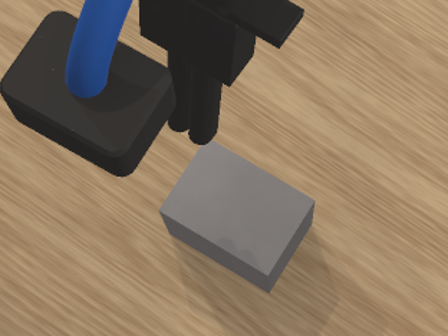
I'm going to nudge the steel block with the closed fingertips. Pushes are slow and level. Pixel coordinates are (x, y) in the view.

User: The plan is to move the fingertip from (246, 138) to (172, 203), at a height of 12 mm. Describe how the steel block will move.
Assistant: It slides, and turns counterclockwise by about 45° (seen from above).
